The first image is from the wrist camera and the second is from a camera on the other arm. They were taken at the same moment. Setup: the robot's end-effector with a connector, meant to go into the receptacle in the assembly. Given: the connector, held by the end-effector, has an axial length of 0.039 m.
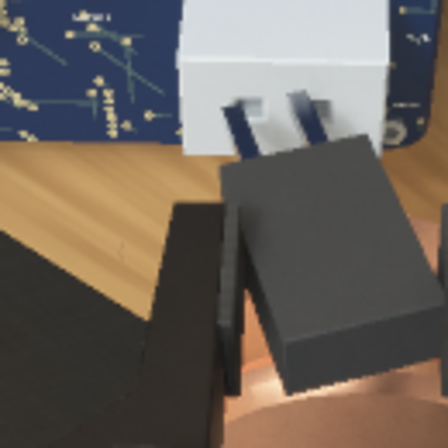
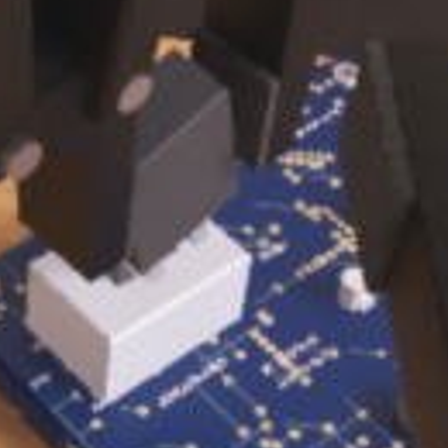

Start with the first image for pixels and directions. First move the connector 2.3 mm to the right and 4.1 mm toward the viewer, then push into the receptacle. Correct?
No. That move goes the wrong way. Swing the connector's rear end 17° to the left and 6° away from the viewer, pivoting on its tip. Roll it 2° clockwise, as seen from its rear end. Shift the connector 2.3 mm to the right and 4.1 mm away from the viewer. Then guide it straight in.
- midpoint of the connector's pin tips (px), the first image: (264, 105)
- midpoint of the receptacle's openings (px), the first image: (282, 111)
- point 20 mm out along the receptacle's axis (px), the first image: (278, 237)
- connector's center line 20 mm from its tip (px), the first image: (311, 220)
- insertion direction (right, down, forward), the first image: [0.01, -0.77, 0.64]
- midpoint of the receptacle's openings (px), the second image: (140, 258)
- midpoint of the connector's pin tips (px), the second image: (174, 255)
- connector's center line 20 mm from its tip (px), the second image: (162, 187)
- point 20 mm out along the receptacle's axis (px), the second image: (151, 159)
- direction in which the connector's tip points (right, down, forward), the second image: [0.20, 0.51, 0.84]
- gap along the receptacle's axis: 3.2 mm
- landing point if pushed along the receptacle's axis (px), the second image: (172, 270)
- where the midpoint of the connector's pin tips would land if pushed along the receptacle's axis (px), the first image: (265, 87)
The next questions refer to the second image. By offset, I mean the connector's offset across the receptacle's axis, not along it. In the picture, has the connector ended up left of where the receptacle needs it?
No
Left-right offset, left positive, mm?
-4.5 mm
